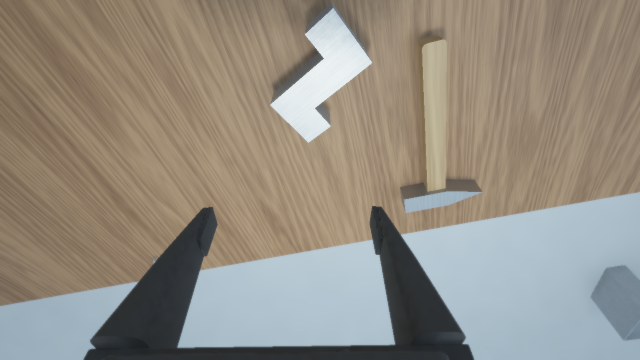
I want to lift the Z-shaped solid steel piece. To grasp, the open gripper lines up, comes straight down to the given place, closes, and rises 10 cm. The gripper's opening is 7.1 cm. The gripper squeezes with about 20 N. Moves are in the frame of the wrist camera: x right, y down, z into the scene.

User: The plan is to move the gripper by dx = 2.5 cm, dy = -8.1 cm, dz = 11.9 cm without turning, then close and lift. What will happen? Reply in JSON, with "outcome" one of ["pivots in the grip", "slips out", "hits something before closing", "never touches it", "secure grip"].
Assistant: {"outcome": "hits something before closing"}

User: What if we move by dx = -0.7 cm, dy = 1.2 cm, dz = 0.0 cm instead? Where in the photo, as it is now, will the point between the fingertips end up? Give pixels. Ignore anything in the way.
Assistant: [278, 240]

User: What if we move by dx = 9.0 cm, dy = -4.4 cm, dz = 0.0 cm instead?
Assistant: [489, 118]

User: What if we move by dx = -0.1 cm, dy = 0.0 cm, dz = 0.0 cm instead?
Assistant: [291, 214]

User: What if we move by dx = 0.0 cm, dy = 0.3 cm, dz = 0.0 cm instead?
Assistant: [293, 220]
